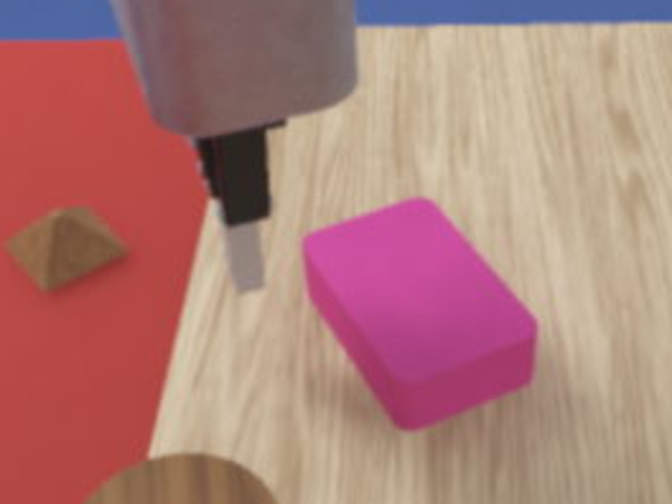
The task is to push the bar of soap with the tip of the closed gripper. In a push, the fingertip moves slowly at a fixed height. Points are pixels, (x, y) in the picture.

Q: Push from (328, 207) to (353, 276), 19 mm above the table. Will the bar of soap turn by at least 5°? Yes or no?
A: Yes
